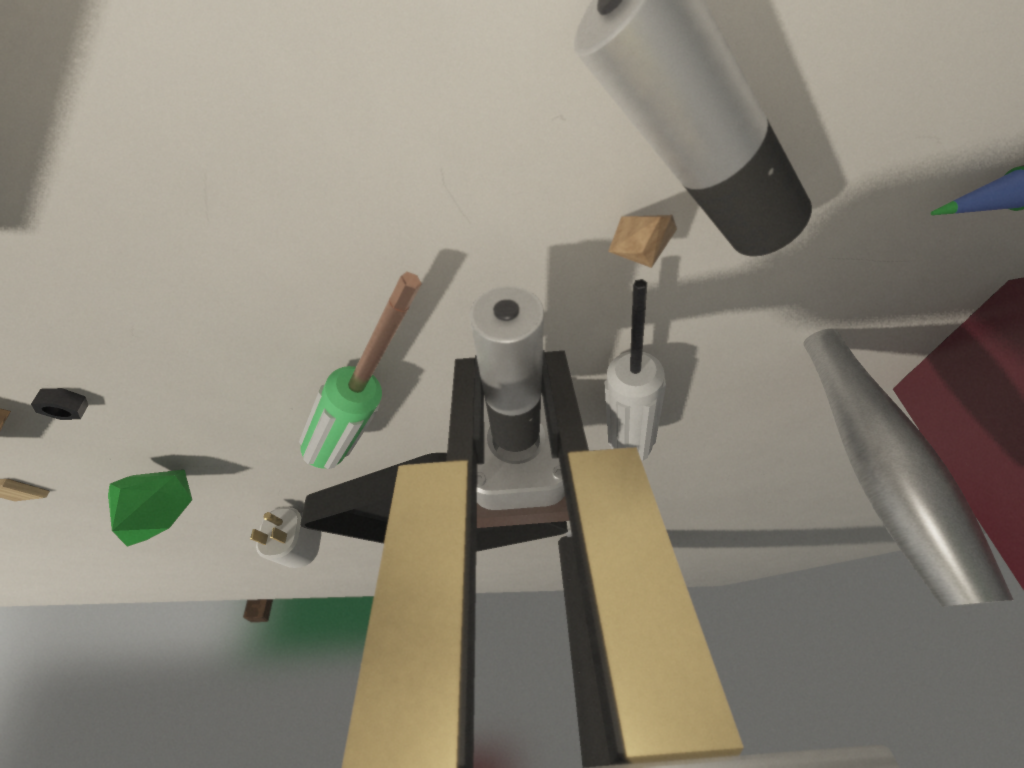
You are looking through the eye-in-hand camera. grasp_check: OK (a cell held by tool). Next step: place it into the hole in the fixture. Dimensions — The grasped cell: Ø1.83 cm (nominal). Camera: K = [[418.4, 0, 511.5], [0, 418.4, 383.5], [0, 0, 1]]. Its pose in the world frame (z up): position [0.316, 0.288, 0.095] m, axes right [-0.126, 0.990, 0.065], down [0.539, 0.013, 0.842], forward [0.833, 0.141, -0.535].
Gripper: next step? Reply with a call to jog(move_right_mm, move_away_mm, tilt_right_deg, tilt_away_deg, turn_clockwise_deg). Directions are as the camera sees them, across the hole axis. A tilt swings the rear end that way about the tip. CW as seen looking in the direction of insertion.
jog(0.0, 0.0, 0, 0, 0)
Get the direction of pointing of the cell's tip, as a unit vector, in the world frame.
[0.99, 0.17, 0.00]
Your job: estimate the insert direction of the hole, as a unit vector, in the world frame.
[0.99, 0.17, 0.00]
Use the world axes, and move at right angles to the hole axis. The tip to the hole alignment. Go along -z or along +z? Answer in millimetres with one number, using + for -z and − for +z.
0.0
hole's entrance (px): (516, 436)
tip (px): (515, 429)
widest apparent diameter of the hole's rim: 48 px
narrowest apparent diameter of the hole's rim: 44 px
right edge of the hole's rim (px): (540, 434)
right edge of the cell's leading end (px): (539, 427)
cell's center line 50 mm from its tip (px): (509, 348)
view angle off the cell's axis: 26°
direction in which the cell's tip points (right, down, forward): [0.04, 0.53, 0.84]
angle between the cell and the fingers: 74°
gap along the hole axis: 6.0 mm
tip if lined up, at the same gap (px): (515, 429)
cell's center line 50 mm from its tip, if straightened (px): (509, 349)
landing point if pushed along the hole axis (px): (516, 436)
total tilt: 0°
